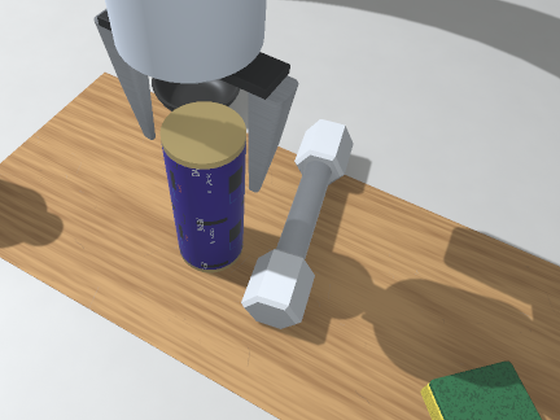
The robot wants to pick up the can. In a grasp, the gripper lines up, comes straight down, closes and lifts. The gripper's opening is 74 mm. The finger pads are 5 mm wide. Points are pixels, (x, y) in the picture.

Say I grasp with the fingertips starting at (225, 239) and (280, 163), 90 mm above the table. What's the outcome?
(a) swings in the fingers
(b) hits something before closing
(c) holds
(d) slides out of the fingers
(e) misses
e
